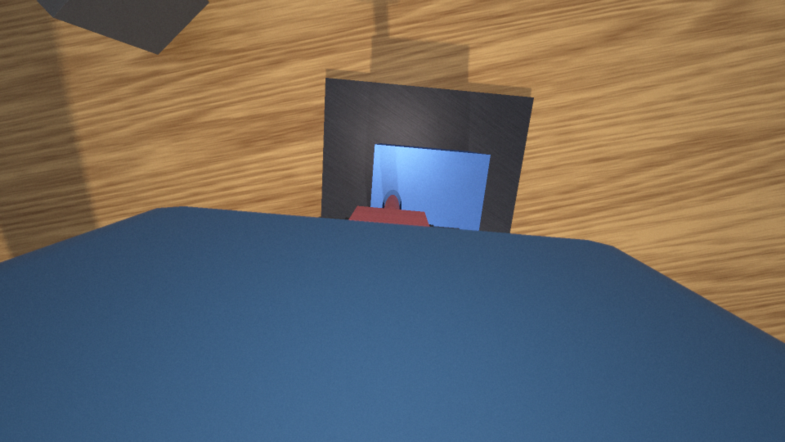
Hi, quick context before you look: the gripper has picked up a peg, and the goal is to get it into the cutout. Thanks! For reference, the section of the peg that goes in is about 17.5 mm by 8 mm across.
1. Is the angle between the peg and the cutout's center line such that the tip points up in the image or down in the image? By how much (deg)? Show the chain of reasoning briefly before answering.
Tip at (391, 210)
20 mm back along its center line: (390, 220)
If it were straight, that would be at (391, 220)
The difference has a component of 0.0 px up in the image
At about 2.08 px/mm, that's 0.0 / 2.08 = 0.0 mm
Its tail end leans asin(0.0 / 20) = 0° that way
=> 0°
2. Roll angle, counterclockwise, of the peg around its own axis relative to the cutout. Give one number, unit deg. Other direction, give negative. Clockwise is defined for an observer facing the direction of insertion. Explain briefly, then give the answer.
Across its tip, its midline runs from (384, 210) to (399, 211)
Matched to the cutout, that would run from (384, 210) to (399, 211)
So it's rolled about 0°
=> 0
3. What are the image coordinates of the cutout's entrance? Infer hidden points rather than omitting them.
(391, 208)
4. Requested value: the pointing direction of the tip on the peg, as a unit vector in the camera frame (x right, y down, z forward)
[0.00, -0.23, 0.97]
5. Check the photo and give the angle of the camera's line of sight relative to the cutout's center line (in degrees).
12°
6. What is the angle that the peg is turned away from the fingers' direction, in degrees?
3°
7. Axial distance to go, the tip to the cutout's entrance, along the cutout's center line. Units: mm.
Hard to tell when looking along the axis: about 0 to 11 mm. A look from the side would settle it.
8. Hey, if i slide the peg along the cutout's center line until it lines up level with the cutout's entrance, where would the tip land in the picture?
(391, 209)
